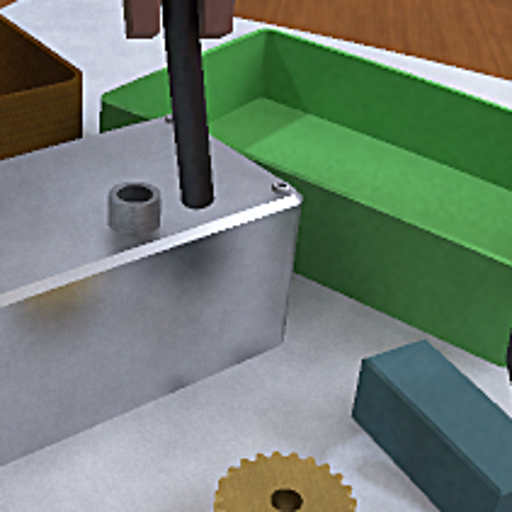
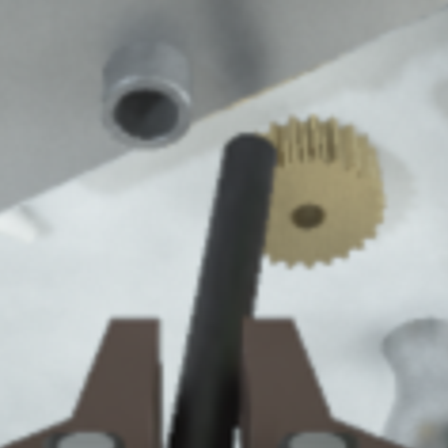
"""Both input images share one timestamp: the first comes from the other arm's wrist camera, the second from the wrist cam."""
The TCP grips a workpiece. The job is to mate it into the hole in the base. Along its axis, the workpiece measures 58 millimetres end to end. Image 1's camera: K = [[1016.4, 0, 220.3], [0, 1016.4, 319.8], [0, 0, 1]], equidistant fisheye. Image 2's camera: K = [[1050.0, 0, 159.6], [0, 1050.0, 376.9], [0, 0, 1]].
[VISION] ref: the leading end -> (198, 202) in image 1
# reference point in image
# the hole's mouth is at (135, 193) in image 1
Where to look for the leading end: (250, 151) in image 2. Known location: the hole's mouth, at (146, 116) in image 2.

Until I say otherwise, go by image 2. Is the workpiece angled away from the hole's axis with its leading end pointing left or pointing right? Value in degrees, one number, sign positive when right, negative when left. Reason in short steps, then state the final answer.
Leading end at (250, 151)
30 mm back along its center line: (222, 315)
If it were straight, that would be at (258, 317)
The difference has a component of 35.1 px left
At about 8.31 px/mm, that's 35.1 / 8.31 = 4.2 mm
Its rear end leans asin(4.2 / 30) = 8° that way, so its leading end points right
Final answer: +8
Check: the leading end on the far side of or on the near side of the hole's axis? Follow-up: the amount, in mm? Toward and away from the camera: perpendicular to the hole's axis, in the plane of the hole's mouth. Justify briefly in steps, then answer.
Image 2: leading end at (250, 151), hole at (146, 116)
Image 1: leading end at (198, 202), hole at (135, 193)
Let g be the gap along the axis, d the offset away from image 2's camera, and s the offset to the right in image 2
s ≈ 14.1 mm
In image 2 it looks 4.0 mm out along the axis: 0.63 g + 0.78 d - 0.06 s = 4.0
In image 1 it looks -1.7 mm out along the axis: 0.87 g - 0.49 d + 0.04 s = -1.7
Solving: g = 0.6 mm, d = 5.7 mm
Final answer: 5.7 mm to the far side
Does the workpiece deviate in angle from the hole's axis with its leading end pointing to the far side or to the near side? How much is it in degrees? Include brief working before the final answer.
If it were straight, the workpiece would be seen about 41° from end-on
It's seen about 41° from end-on
Its rear end leans 41 - 41 = 0°
Final answer: 0°
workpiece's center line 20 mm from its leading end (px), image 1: (190, 124)
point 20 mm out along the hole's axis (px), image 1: (137, 115)
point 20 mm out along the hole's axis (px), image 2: (141, 221)
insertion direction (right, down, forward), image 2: [0.02, -0.80, 0.61]
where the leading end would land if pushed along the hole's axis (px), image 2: (250, 148)
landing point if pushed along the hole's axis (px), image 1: (197, 204)
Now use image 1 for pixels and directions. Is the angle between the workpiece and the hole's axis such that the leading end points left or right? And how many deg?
8° right
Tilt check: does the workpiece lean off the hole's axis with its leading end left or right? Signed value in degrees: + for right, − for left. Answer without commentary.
+8
